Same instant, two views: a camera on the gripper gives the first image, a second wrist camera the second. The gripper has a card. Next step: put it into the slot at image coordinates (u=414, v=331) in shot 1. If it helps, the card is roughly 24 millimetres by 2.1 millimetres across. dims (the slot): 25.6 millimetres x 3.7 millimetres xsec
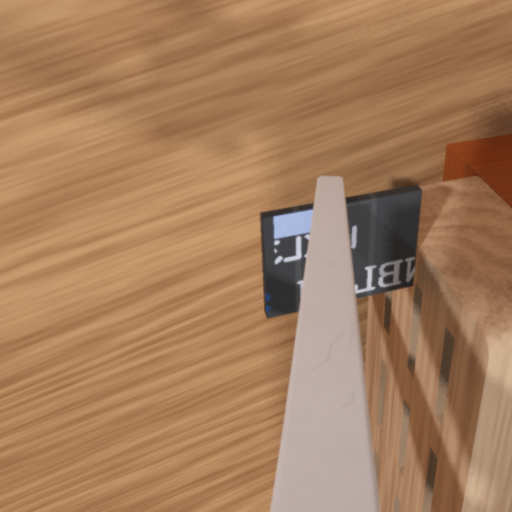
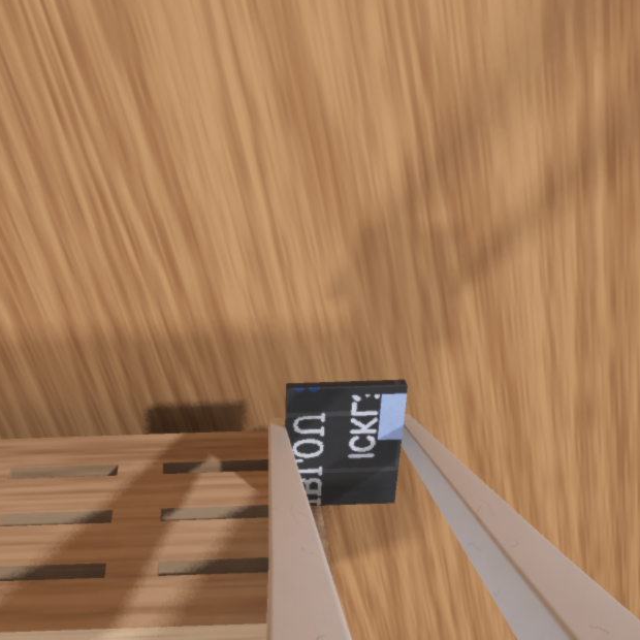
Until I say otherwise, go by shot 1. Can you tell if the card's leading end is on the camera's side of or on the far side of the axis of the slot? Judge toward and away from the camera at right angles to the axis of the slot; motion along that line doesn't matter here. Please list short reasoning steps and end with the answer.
Shot 1: leading end at (415, 237), slot at (414, 331)
Shot 2: leading end at (338, 502), slot at (218, 512)
Let g be the gap along the axis, d the offset away from shot 1's camera, and s the offset downward in shot 1
s ≈ -19.3 mm
In shot 1 it looks -5.2 mm out along the axis: 0.93 g + 0.35 d + 0.02 s = -5.2
In shot 2 it looks 26.3 mm across the axis (right is positive): -0.69 d - 0.72 s = 26.3
Solving: g = 1.6 mm, d = -18.0 mm
Answer: Camera's side
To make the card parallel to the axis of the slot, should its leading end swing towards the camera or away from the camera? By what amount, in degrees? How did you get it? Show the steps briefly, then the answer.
Leading end at (415, 237)
30 mm back along its center line: (273, 265)
If it were straight, that would be at (273, 265)
The difference has a component of 0.0 px towards the camera
At about 1.05 px/mm, that's 0.0 / 1.05 = 0.0 mm
Its back end leans asin(0.0 / 30) = 0° that way
Answer: 0°
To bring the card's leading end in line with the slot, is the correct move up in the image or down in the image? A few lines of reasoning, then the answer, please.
Leading end at (415, 237), slot at (414, 331)
Gap along the axis ≈ 1.7 mm
Pushed straight in, it lands at (423, 235)
Its miss has a component of 91.9 px up in the image
Scale that way ≈ 4.76 px/mm
Offset = 91.9 / 4.76 = 19.3 mm
Answer: Down
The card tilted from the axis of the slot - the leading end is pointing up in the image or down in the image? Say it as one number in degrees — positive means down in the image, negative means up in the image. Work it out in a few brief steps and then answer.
Leading end at (415, 237)
30 mm back along its center line: (273, 265)
If it were straight, that would be at (273, 265)
The difference has a component of 0.0 px up in the image
At about 5.25 px/mm, that's 0.0 / 5.25 = 0.0 mm
Its back end leans asin(0.0 / 30) = 0° that way
Answer: 0
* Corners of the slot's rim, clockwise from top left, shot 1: (415, 282), (422, 292), (413, 378), (407, 367)
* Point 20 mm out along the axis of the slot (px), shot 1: (330, 352)
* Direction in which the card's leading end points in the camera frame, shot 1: [0.95, -0.15, 0.29]
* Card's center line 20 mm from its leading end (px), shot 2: (343, 430)
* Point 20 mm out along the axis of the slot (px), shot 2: (216, 442)
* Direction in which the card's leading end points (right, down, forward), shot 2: [0.03, 0.89, 0.46]
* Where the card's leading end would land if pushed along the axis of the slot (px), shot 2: (338, 507)
